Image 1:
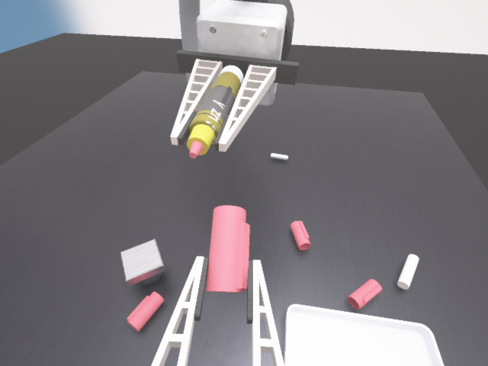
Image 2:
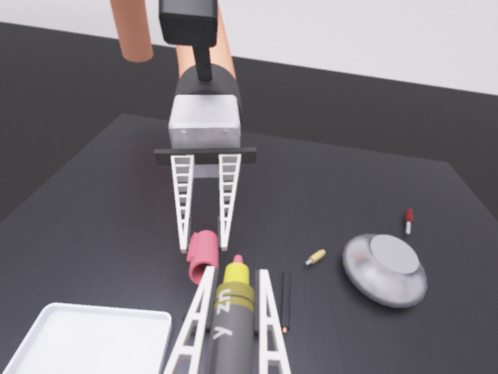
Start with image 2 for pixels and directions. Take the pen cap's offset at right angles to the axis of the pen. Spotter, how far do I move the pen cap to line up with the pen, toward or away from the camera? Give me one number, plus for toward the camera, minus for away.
+26.5 mm

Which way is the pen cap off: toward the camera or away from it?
Away from the camera, 26.5 mm.

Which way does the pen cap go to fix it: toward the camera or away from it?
Toward the camera, 26.5 mm.

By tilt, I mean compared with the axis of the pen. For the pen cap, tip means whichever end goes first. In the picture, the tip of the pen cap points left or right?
right

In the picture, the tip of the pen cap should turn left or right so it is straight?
left

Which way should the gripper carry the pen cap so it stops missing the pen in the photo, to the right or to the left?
It should carry it to the right.

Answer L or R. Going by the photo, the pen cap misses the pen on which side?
L

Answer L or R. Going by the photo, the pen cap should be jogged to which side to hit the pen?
R

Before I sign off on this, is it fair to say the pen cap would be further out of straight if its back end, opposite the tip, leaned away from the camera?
Yes
